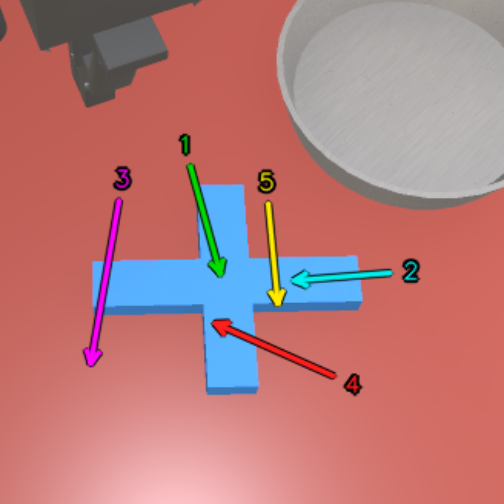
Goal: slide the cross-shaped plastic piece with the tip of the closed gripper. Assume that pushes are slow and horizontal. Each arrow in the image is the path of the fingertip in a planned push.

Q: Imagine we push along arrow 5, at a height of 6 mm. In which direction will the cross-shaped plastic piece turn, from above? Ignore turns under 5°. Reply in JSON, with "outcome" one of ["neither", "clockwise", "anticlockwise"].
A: {"outcome": "clockwise"}

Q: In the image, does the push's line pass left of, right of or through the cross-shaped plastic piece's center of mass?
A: Right of it

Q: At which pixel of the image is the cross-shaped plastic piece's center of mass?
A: (225, 285)

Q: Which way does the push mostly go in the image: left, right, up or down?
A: down

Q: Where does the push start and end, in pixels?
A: From (268, 203) to (277, 303)
